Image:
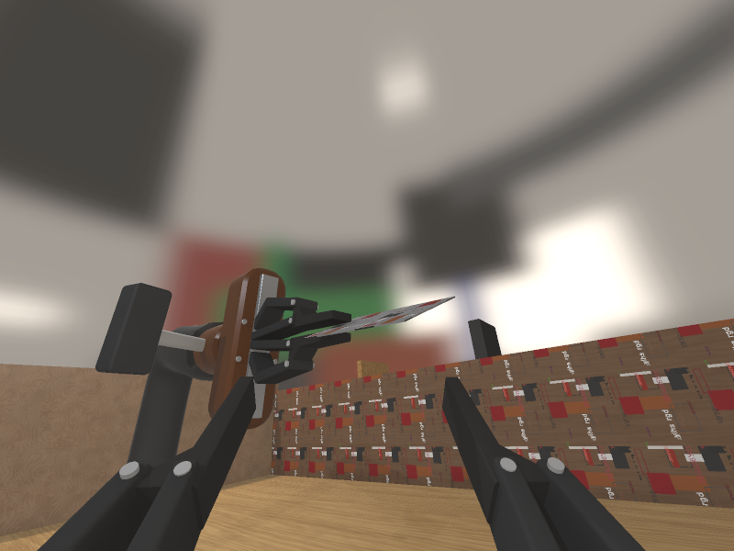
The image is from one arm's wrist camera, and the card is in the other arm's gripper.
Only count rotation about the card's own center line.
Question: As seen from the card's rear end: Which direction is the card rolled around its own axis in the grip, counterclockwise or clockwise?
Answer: Clockwise
